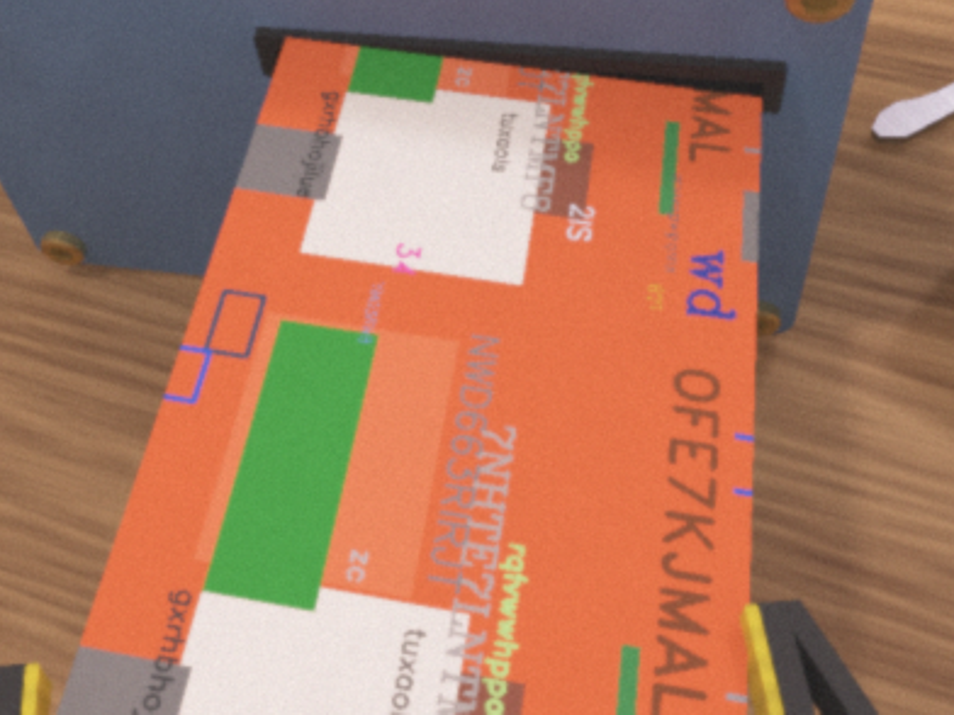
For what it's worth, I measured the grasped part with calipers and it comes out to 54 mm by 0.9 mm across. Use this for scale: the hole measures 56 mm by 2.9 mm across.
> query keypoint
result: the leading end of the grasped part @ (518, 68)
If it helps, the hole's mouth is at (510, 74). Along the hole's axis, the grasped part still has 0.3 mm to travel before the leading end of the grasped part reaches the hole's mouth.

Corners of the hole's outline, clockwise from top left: (273, 49), (764, 83), (761, 100), (278, 66)
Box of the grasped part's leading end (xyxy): [298, 37, 748, 100]
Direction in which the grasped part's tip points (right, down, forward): [0.19, -0.76, 0.63]
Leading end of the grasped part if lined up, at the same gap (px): (510, 76)
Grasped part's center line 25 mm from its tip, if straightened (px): (486, 251)
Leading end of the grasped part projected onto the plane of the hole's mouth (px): (518, 66)
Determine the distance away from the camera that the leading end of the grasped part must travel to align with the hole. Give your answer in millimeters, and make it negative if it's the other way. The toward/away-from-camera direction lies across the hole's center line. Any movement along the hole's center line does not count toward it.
1.6
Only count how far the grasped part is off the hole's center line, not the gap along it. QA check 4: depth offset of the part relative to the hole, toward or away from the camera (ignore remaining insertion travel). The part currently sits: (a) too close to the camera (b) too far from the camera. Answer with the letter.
a
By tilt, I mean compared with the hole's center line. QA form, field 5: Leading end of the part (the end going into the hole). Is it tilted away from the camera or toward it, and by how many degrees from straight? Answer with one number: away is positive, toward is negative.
3°
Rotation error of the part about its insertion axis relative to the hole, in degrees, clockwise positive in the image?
+5
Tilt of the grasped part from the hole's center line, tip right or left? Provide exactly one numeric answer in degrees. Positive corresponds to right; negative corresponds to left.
0
